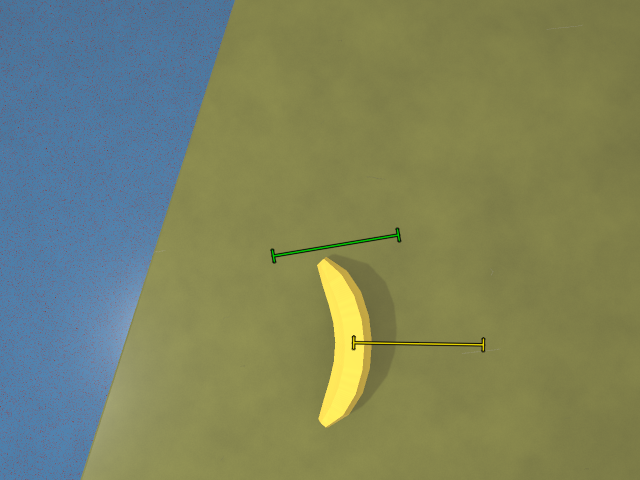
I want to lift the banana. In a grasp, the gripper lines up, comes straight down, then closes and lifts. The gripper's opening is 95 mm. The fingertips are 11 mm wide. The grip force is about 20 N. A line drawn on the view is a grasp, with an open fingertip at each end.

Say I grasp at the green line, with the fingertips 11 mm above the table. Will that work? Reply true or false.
false

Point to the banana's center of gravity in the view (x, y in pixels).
(346, 342)
